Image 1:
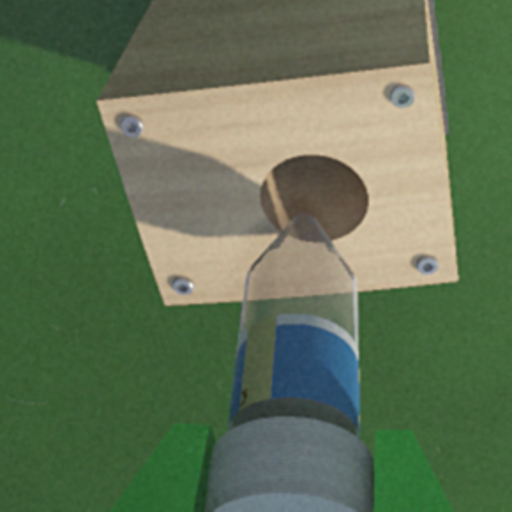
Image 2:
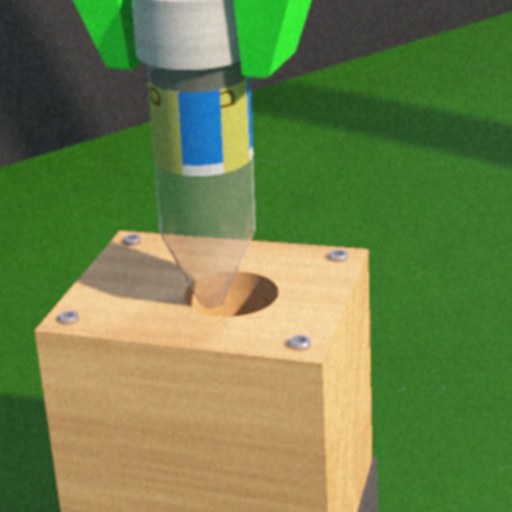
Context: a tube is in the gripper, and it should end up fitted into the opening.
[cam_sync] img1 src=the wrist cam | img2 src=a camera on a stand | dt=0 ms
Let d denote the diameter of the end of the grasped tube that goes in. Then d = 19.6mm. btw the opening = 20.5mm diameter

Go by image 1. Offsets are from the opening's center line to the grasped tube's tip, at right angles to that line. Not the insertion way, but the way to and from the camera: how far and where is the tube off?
5.7 mm too far from the camera

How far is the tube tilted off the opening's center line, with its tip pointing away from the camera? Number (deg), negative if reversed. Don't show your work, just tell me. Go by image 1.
-2

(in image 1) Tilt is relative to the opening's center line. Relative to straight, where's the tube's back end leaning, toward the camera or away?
It's leaning away from the camera.
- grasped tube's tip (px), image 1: (304, 223)
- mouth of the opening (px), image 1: (314, 199)
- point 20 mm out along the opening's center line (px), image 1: (306, 268)
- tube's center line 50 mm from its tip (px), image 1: (293, 431)
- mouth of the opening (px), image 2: (231, 293)
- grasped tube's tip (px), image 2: (211, 302)
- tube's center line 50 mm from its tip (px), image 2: (199, 80)
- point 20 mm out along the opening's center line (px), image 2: (225, 208)
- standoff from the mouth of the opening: 0.3 mm
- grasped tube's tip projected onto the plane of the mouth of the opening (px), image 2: (211, 303)
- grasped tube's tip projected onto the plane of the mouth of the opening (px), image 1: (304, 222)
